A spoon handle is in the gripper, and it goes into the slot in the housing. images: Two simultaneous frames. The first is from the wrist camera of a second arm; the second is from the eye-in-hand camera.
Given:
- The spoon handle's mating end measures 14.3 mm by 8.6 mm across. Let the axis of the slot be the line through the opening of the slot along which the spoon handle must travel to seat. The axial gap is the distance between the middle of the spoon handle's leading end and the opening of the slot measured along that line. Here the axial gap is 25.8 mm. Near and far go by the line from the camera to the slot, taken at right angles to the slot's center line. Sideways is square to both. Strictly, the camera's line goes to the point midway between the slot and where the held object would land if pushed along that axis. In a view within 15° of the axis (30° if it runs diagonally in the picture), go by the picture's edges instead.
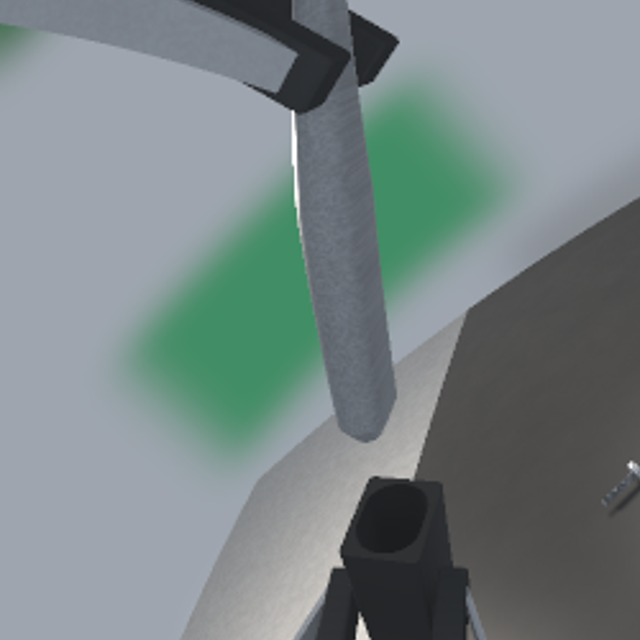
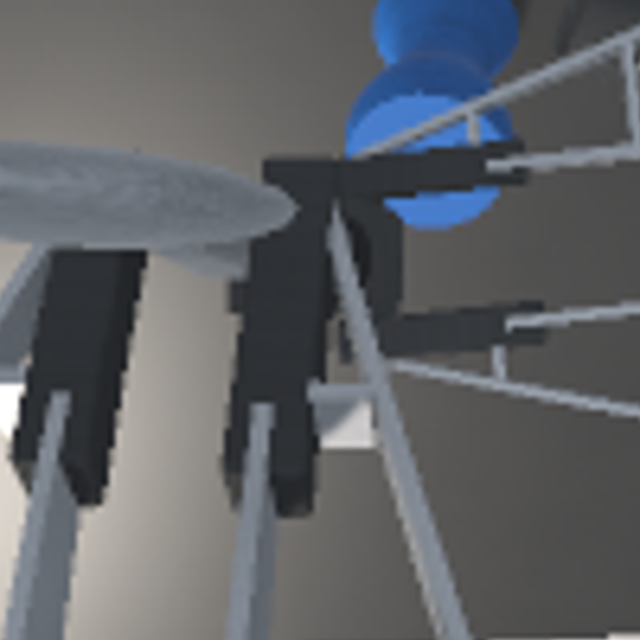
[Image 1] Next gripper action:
Move the spoon handle 2.5 mm farther from the camera. Then guide it straight in.

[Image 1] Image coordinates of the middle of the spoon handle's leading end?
[371, 426]

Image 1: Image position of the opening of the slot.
[392, 516]

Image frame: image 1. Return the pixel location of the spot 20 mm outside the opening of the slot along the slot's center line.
[376, 442]

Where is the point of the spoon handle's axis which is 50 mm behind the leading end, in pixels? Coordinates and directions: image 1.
[329, 142]

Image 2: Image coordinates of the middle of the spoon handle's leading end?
[297, 248]

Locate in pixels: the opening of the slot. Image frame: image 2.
[304, 257]

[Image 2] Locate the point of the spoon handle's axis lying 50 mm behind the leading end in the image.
[227, 232]

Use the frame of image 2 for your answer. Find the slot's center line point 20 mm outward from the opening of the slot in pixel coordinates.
[284, 253]

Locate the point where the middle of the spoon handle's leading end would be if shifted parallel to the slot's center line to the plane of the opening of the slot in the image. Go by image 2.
[321, 253]

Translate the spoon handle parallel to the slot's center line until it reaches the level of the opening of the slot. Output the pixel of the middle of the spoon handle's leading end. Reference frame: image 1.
[391, 526]

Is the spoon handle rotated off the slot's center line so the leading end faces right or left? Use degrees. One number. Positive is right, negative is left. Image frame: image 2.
0
